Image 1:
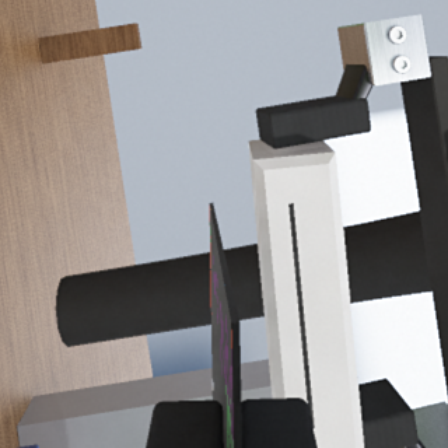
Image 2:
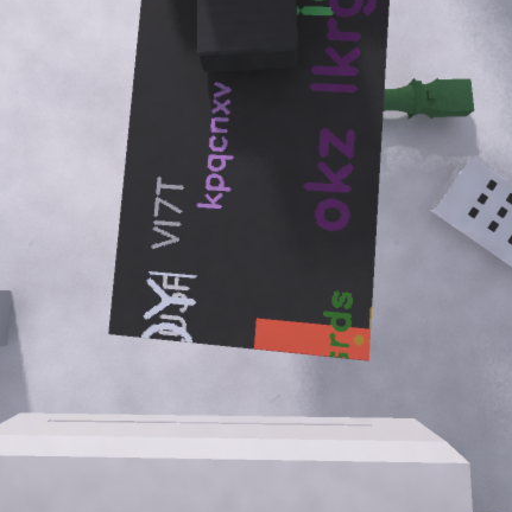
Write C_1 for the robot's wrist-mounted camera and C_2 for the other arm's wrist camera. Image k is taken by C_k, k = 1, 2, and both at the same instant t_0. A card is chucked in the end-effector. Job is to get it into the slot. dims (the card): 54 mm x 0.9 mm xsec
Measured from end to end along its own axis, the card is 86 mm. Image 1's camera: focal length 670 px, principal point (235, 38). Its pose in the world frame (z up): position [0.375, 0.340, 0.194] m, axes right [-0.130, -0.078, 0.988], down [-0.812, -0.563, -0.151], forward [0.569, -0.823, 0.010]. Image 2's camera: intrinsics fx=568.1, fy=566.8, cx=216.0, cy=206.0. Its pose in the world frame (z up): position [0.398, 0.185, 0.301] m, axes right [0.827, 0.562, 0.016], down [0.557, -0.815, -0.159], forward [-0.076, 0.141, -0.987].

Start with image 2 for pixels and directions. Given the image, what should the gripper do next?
Swing the card's tail end 5° left and 3° farther from the camera, pivoting on its leading end. Roll it 4° counterclockwise, as seen from its tail end. Move the card 0.50 cm left and 2.07 cm closer to the camera. Then guide it straight in.
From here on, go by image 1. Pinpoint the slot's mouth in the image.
(301, 315)
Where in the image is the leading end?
(213, 324)
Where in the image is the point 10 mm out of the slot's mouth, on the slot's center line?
(306, 333)
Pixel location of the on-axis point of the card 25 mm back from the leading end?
(217, 367)
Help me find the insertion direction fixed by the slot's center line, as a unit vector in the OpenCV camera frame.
[-0.02, 0.02, 1.00]
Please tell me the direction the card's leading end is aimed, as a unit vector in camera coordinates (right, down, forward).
[-0.07, 0.10, 0.99]
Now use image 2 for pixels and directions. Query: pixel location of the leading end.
(235, 347)
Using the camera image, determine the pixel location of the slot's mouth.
(208, 422)
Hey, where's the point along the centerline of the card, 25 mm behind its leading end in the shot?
(244, 226)
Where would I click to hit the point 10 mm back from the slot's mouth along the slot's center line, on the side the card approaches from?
(208, 361)
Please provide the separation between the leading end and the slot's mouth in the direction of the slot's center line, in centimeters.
1.06
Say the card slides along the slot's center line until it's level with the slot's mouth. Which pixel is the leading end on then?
(235, 400)
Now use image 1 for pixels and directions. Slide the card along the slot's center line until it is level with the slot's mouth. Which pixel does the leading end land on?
(214, 306)
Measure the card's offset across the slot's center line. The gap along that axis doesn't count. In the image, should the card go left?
No
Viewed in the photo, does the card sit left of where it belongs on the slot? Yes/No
Yes
